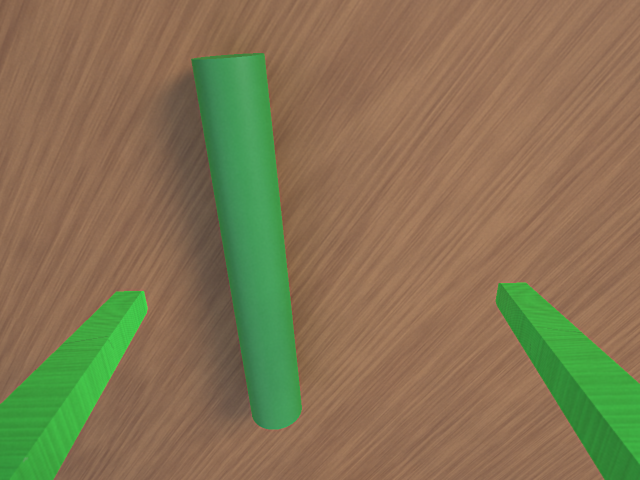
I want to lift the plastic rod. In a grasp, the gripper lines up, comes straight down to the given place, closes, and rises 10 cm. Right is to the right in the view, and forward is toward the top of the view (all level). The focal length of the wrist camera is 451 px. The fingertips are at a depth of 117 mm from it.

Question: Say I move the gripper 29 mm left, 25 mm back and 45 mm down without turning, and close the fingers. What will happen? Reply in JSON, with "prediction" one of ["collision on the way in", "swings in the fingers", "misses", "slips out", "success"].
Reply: {"prediction": "misses"}

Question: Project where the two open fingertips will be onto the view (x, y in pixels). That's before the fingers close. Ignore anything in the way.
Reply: (119, 291) and (364, 286)

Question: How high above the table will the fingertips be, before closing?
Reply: 33 mm
